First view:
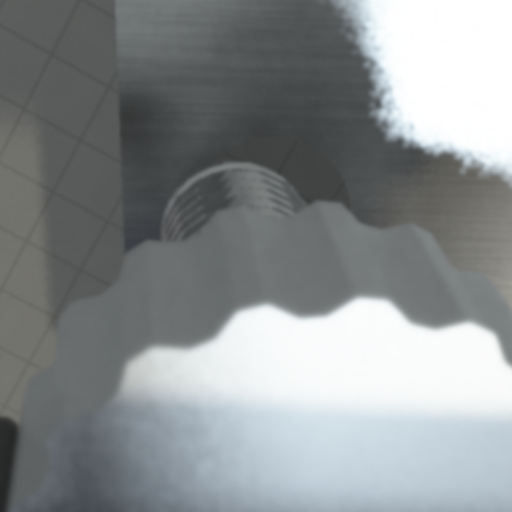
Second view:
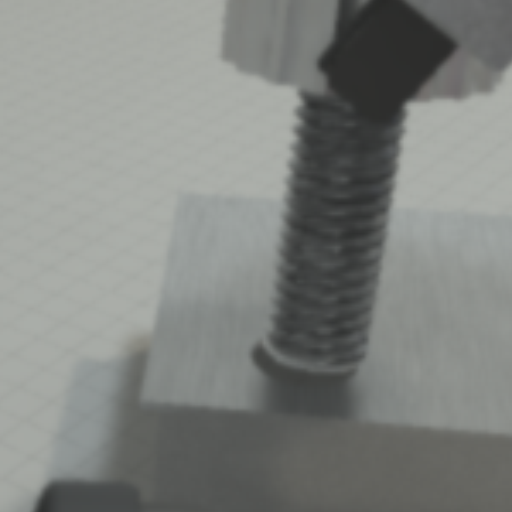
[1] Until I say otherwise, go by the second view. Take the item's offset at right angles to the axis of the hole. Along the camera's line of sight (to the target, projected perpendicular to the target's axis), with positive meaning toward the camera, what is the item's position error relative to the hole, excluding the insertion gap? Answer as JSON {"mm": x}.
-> {"mm": 4.8}

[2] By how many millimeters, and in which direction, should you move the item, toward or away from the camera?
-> 4.8 mm away from the camera

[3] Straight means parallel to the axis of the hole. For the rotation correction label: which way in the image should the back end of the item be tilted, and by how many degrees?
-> Left, 1.7°

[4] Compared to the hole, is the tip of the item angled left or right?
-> Left.

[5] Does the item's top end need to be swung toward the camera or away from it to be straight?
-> The top end needs to be swung toward the camera.

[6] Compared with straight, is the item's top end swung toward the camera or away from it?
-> The top end is swung away from the camera.

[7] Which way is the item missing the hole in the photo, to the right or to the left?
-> It's missing it to the right.

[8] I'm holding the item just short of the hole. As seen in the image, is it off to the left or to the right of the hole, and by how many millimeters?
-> To the right, 1.5 mm

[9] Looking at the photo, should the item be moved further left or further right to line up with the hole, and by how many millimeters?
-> Further left, 1.5 mm
